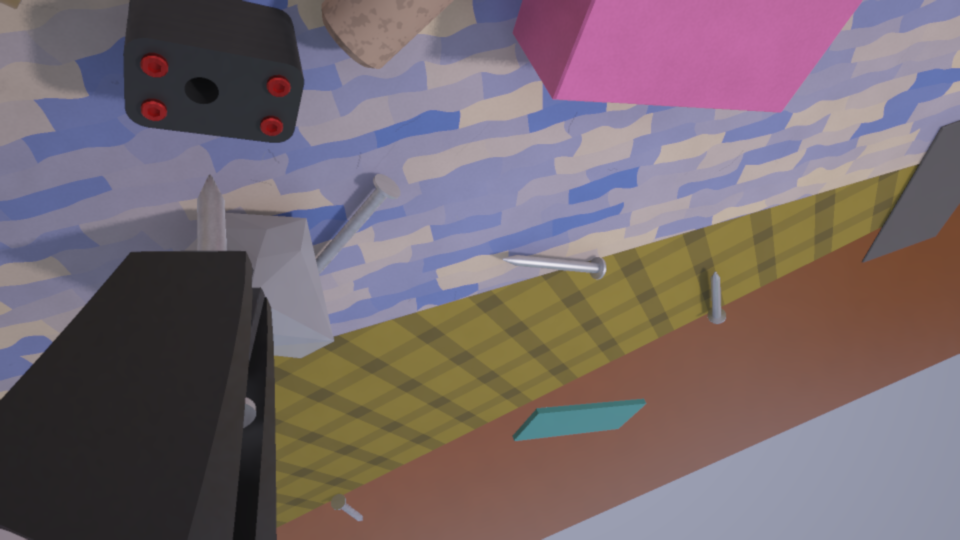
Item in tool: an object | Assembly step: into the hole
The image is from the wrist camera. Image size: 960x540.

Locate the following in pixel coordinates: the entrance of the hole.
(201, 90)
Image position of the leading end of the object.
(210, 175)
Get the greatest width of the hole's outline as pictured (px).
35 px
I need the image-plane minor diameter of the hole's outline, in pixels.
26 px
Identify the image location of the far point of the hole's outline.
(202, 104)
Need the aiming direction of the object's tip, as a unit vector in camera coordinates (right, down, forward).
[-0.29, -0.76, 0.59]
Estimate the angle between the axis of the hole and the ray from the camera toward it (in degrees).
34°
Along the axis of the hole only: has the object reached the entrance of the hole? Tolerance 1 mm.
No
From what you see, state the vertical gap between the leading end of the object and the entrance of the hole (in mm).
27.9 mm
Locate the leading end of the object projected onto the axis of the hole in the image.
(203, 177)
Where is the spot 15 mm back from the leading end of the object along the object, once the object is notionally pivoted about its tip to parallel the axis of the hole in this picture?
(211, 233)
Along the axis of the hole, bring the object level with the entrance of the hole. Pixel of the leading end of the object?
(207, 90)
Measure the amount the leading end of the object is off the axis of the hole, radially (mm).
1.1 mm
